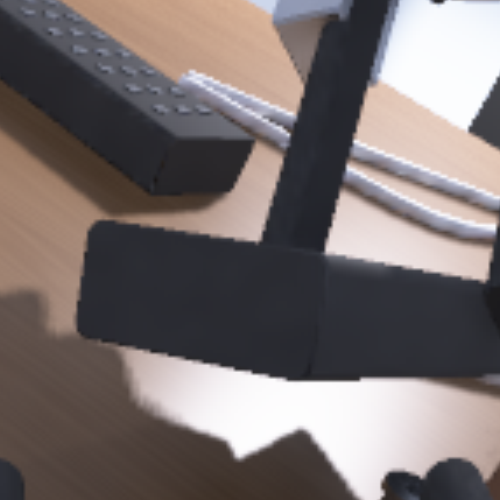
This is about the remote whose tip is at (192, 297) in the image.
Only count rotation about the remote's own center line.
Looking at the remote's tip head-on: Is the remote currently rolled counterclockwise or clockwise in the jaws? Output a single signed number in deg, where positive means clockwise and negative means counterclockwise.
13

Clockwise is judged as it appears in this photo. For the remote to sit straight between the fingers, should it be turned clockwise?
No

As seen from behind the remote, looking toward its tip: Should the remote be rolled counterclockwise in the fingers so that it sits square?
No

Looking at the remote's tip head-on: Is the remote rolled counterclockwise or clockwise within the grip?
Clockwise
